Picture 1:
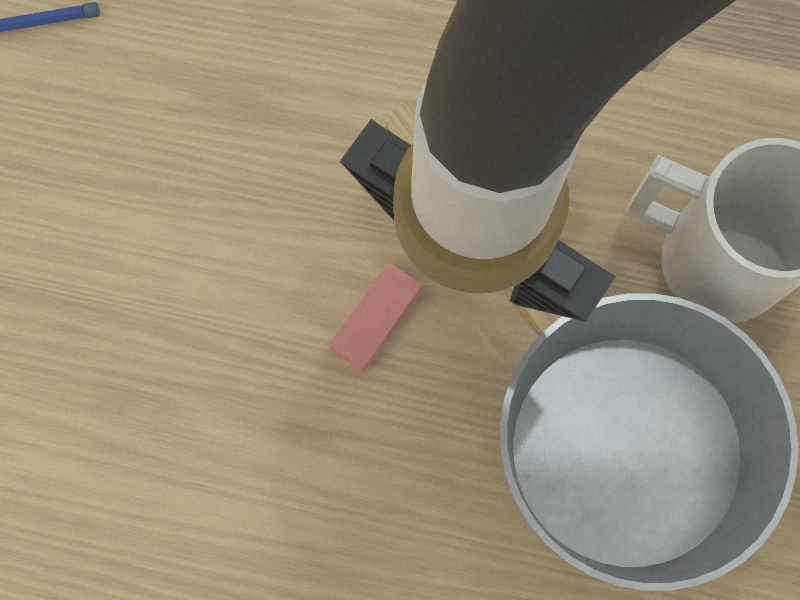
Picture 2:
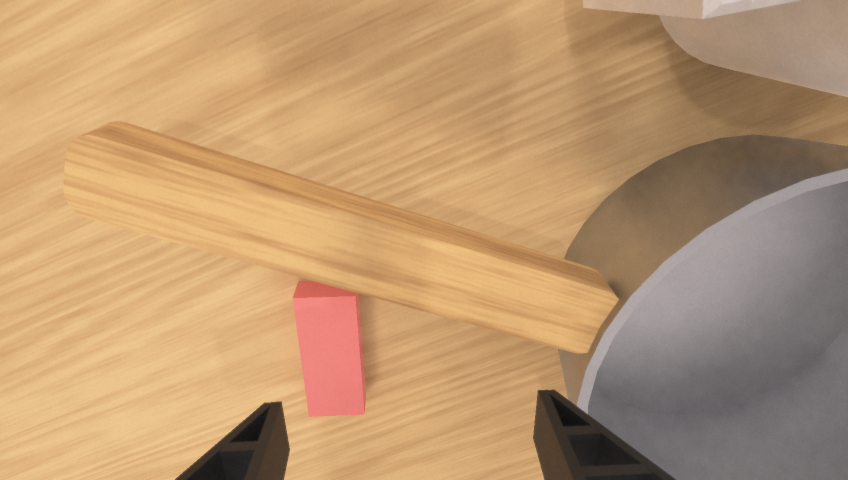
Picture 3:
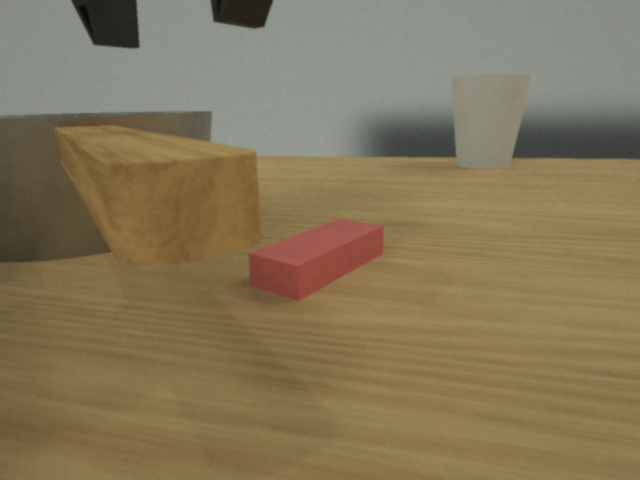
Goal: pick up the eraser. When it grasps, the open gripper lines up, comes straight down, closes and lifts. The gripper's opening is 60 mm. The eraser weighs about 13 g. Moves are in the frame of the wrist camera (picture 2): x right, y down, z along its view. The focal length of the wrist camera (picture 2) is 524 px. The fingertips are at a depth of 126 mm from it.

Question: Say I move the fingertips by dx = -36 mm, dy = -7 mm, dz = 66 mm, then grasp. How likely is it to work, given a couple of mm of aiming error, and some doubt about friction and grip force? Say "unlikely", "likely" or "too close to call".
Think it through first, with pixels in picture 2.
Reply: Open fingertips: (235, 342) and (399, 335)
Their height above the table: 20 mm
Way in: clear.
Between the pads: nothing. They close 7 mm short of it.
Answer: unlikely
